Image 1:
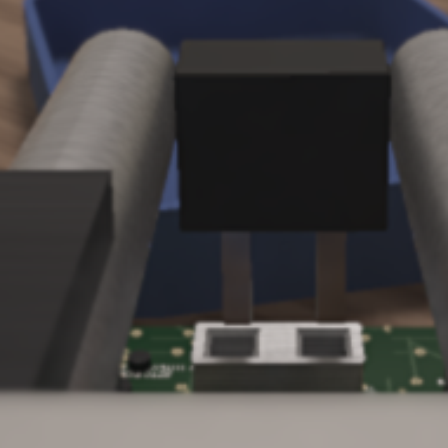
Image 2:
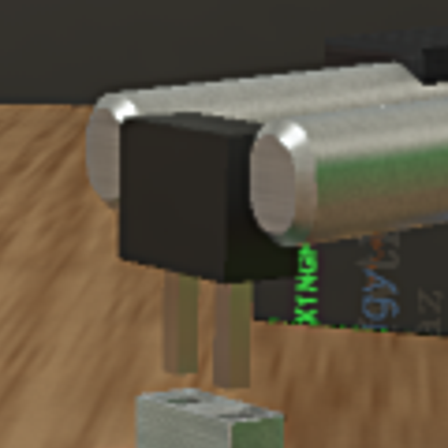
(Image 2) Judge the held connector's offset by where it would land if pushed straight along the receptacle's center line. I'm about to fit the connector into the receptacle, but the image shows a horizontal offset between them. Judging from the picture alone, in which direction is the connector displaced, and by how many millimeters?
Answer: Left, 0.7 mm.
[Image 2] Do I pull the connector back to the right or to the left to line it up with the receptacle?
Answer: right
